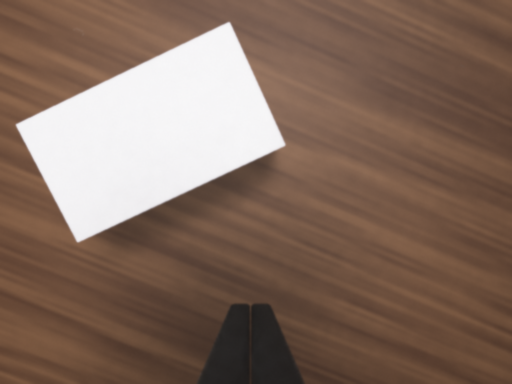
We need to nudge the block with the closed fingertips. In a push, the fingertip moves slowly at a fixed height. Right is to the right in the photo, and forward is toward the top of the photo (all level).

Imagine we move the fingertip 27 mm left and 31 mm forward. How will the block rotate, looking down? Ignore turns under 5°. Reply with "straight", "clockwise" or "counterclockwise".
clockwise

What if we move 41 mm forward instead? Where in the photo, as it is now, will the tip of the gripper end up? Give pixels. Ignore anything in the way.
(250, 141)
